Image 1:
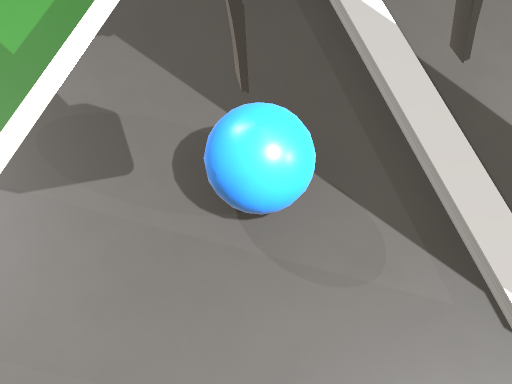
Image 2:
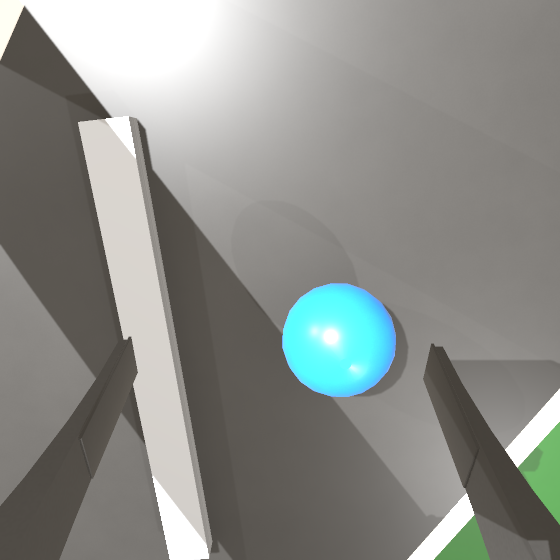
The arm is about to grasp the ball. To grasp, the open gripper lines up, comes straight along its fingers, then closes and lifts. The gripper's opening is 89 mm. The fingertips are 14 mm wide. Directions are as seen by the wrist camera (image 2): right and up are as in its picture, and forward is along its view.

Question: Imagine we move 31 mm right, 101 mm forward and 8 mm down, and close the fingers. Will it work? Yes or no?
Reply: Yes

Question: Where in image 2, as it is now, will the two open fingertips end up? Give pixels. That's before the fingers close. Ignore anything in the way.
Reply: [255, 337] and [424, 341]

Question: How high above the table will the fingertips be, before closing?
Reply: 34 mm

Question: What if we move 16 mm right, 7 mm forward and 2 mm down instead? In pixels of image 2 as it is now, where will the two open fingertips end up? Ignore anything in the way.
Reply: [193, 356] and [471, 362]

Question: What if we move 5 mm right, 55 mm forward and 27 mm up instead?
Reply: [188, 270] and [397, 275]

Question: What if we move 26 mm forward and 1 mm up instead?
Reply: [157, 340] and [403, 346]

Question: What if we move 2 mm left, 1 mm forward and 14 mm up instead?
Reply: [128, 307] and [419, 313]

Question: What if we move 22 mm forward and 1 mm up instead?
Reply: [154, 342] and [406, 348]

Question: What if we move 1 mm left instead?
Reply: [132, 354] and [424, 361]

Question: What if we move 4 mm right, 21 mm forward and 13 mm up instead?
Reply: [165, 309] and [419, 314]

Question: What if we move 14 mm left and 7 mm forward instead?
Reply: [99, 351] and [377, 357]
